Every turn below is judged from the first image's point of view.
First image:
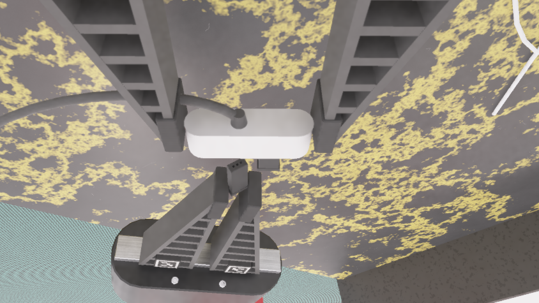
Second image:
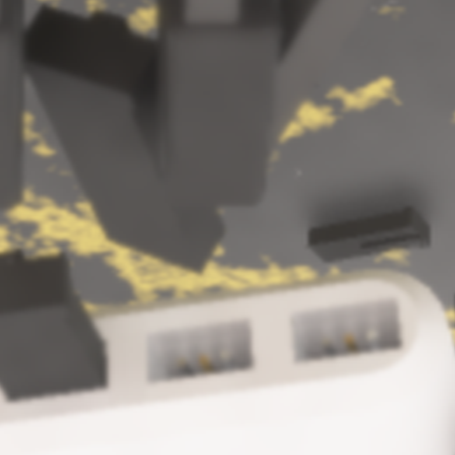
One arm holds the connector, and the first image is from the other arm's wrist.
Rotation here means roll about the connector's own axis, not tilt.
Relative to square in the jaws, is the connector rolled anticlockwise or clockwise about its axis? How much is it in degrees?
anticlockwise, 31°
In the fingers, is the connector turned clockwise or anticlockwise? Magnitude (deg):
anticlockwise, 31°
